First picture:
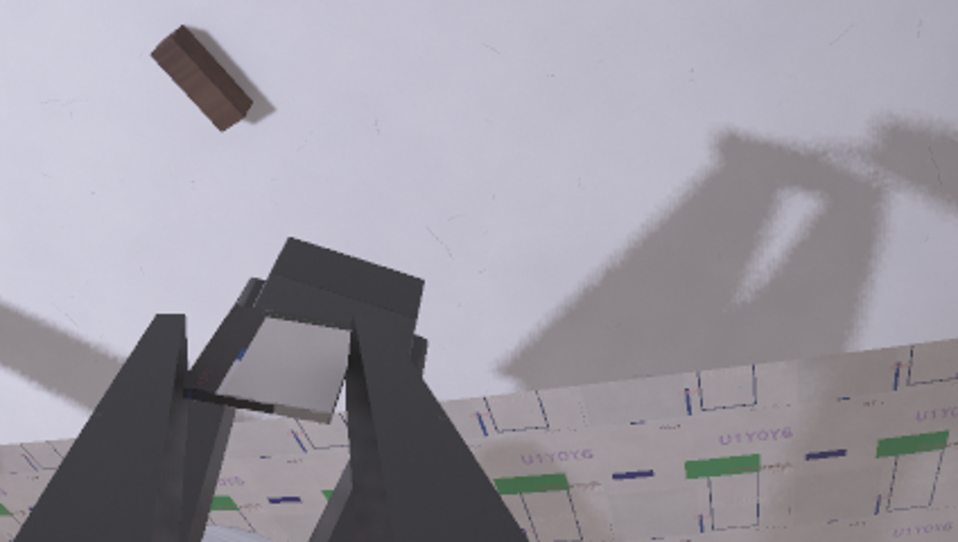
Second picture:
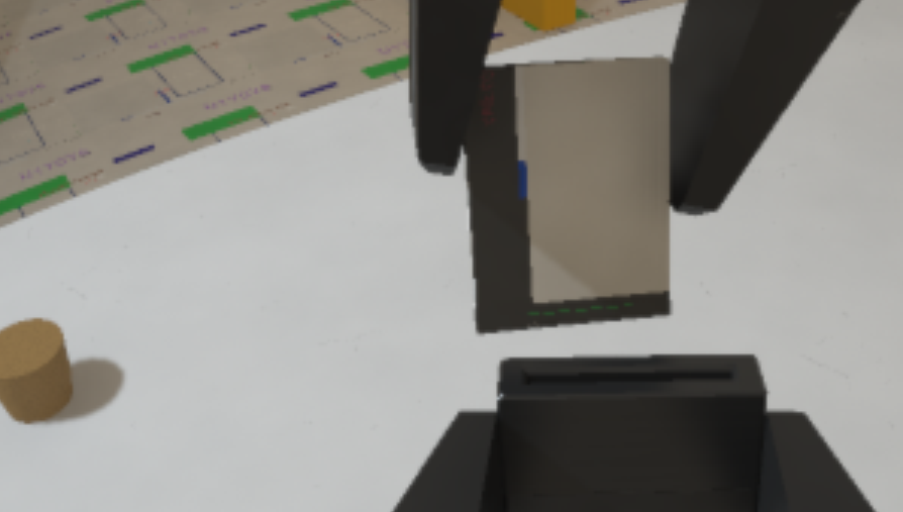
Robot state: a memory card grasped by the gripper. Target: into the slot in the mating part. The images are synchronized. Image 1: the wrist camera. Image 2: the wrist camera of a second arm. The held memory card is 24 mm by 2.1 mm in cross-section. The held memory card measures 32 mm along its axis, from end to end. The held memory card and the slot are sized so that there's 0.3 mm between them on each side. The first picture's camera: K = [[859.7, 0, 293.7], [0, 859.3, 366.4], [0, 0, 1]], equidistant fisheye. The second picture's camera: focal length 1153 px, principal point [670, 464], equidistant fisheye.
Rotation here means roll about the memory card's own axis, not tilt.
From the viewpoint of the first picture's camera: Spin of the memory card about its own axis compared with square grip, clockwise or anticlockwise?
clockwise

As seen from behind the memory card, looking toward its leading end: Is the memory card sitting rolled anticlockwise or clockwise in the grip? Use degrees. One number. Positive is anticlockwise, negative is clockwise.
-3

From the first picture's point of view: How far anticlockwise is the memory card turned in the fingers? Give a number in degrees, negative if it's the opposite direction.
-3

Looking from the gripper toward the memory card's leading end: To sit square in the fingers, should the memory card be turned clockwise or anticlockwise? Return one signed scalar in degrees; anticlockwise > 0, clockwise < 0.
3
